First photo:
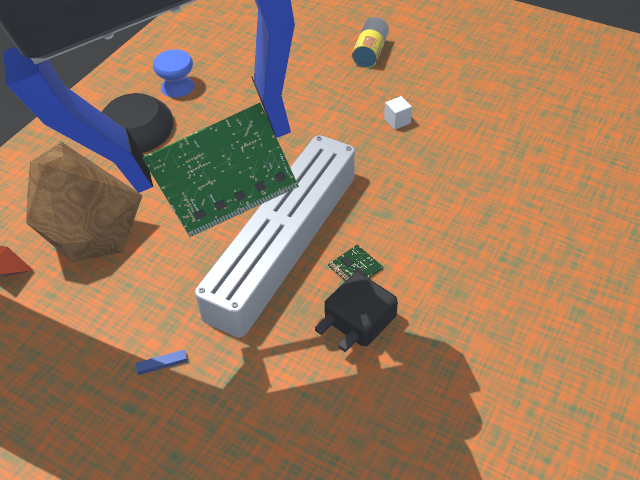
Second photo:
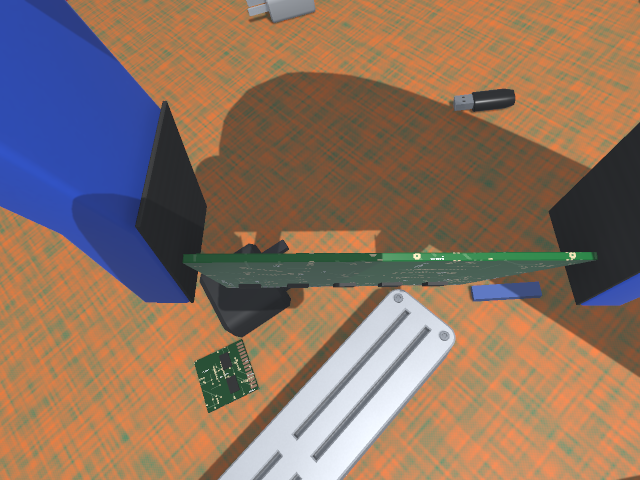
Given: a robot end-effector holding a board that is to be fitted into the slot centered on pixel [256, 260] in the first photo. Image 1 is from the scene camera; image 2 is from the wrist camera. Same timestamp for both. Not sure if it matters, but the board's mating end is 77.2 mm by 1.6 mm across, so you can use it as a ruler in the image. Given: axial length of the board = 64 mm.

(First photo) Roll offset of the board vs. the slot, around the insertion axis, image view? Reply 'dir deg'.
cw 45
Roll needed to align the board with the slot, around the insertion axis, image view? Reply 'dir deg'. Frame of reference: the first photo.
ccw 45
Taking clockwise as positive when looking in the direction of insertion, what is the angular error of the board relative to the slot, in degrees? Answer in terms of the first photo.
45°
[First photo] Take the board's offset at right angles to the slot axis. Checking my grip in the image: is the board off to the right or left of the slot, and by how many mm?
Left, 3.2 mm
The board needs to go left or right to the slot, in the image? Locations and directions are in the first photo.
Right
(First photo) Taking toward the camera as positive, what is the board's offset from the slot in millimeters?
18.1 mm
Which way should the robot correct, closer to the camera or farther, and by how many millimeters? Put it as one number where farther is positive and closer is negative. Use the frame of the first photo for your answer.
+18.1 mm
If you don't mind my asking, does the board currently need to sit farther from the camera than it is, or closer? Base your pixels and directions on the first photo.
farther
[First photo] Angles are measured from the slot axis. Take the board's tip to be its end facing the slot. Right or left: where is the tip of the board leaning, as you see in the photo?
right
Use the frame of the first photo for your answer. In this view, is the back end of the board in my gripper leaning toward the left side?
Yes
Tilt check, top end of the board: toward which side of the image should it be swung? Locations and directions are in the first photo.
Right
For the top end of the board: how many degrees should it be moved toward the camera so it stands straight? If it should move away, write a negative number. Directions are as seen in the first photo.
+14°
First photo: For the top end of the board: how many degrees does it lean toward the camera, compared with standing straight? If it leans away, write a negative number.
-14°
